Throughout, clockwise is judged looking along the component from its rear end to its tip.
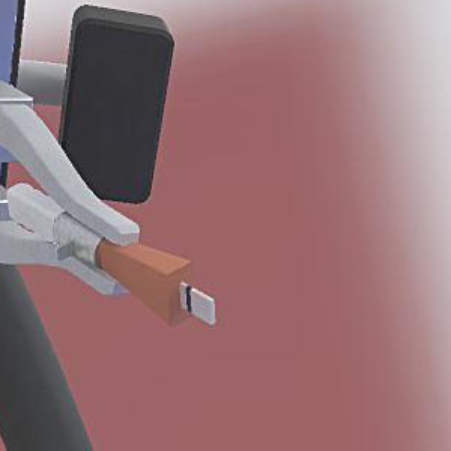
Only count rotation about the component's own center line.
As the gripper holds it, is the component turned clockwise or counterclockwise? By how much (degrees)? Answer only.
17.3 degrees clockwise
